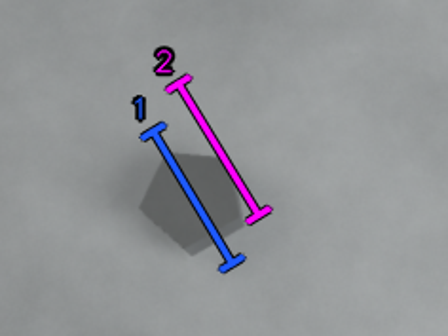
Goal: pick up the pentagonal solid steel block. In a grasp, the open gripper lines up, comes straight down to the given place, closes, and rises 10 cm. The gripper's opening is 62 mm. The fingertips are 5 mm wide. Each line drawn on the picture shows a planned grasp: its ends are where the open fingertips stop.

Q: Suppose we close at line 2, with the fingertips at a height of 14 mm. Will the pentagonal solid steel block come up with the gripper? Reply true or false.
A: false
